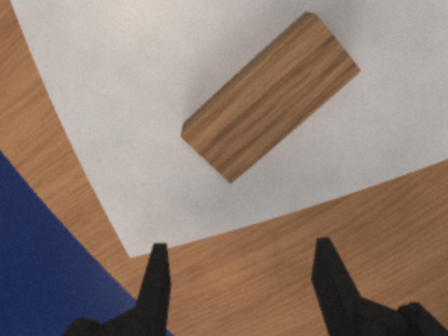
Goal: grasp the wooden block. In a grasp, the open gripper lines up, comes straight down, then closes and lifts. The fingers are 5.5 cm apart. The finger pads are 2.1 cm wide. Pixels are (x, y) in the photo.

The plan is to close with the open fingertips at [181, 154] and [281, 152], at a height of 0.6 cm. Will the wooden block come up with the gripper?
No
